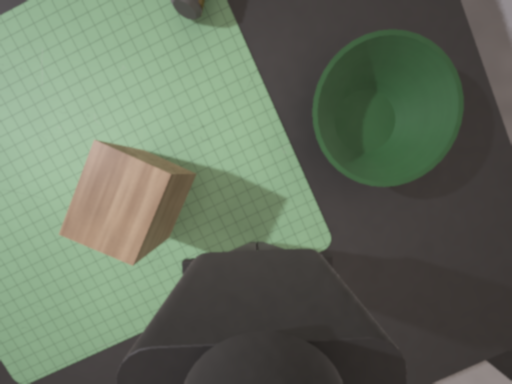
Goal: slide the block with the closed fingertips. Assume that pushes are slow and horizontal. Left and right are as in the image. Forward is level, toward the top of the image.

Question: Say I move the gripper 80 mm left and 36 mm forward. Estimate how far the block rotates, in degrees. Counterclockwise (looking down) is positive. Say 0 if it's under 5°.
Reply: 0
